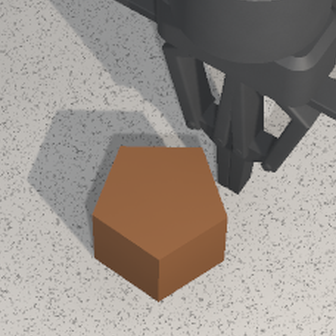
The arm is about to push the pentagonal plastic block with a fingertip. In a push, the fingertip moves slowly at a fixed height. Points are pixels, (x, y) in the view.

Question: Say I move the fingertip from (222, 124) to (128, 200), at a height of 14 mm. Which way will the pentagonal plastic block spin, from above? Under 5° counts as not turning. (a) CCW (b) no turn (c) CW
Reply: a
